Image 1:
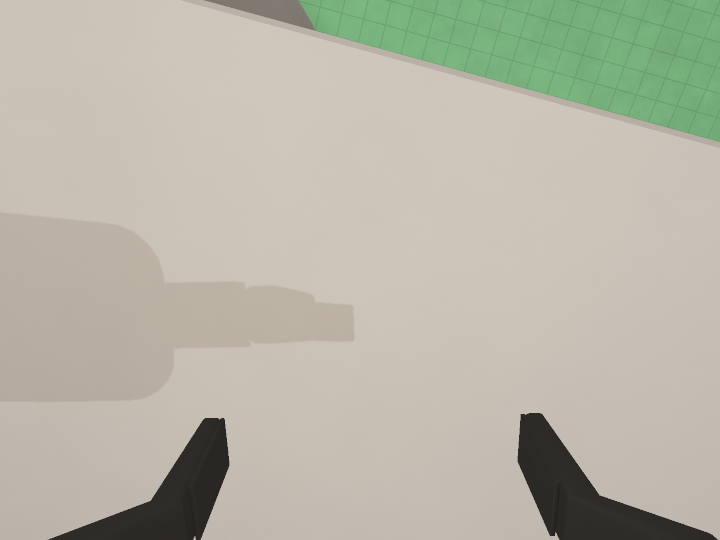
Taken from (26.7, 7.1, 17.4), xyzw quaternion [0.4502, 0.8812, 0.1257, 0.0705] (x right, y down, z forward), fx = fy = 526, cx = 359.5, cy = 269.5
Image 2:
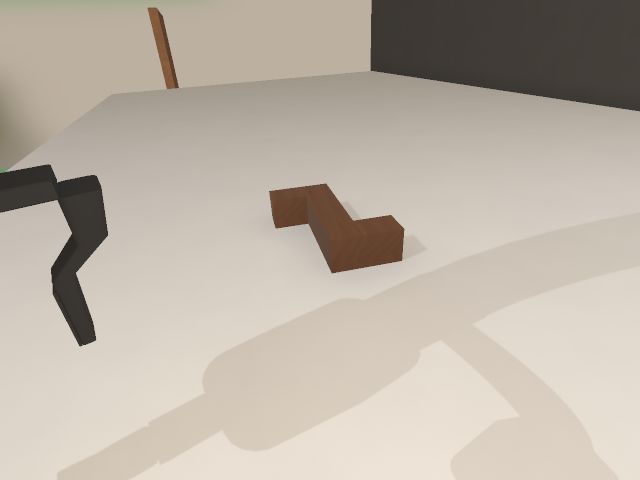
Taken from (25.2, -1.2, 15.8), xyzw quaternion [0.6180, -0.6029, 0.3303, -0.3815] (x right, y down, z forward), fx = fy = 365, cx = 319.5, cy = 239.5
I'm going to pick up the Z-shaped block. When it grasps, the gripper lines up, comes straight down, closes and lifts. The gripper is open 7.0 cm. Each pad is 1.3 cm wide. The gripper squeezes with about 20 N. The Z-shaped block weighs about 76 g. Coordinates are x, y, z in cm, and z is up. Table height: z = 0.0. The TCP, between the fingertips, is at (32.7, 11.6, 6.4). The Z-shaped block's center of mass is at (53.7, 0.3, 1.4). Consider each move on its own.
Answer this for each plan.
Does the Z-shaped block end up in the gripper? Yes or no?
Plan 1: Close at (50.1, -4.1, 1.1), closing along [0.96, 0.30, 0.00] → Yes
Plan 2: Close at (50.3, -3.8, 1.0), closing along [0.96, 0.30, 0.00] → Yes
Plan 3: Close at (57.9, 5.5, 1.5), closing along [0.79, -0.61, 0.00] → No
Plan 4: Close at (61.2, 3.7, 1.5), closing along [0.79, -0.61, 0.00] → No
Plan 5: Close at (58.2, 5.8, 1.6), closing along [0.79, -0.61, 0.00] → No
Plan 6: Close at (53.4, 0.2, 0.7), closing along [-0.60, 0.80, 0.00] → Yes
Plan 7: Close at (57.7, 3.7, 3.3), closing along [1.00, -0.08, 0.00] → No
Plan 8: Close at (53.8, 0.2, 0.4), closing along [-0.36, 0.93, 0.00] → Yes
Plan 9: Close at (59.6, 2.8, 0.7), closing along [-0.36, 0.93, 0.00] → No
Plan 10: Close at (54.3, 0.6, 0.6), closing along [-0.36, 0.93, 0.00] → Yes
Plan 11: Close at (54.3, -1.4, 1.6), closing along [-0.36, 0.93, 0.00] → Yes
